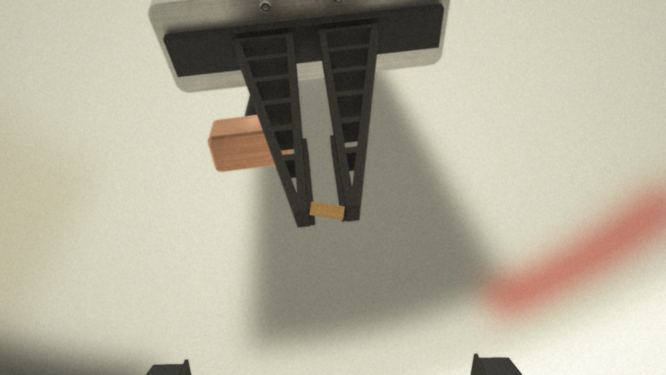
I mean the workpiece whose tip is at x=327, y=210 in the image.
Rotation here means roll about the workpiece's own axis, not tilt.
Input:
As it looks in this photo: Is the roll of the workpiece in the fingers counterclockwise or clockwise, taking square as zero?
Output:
Clockwise
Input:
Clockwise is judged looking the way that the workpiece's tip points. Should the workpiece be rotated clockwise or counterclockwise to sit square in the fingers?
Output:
Clockwise
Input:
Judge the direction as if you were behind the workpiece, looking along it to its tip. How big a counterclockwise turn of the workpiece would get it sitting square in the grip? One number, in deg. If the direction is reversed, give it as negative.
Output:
-16
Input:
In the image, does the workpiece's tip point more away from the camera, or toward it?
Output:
Toward
